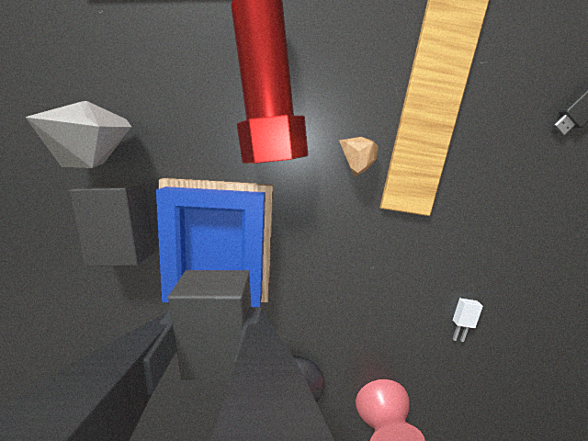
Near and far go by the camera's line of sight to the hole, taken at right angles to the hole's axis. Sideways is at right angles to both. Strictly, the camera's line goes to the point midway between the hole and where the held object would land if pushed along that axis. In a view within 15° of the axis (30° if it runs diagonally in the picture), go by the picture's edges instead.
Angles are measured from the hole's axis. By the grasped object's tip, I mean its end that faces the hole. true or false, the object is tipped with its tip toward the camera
true
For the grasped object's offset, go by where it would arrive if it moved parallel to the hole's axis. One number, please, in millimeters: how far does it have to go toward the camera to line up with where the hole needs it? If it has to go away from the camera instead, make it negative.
+9.8 mm
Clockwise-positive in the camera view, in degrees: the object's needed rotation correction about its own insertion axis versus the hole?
3.3°
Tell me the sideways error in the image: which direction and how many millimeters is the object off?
Right, 18.4 mm
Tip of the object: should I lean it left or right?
Right.
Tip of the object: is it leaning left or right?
Left.
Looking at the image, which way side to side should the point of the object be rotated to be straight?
Right
